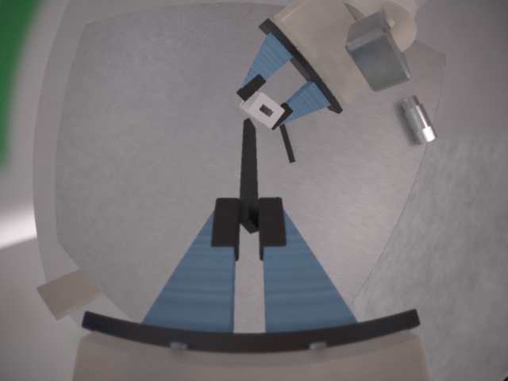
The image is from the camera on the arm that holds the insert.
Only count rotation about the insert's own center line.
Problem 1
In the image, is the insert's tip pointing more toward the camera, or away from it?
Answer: away

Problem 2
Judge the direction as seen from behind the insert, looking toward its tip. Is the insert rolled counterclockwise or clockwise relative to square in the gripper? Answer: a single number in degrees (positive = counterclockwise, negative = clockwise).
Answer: 28
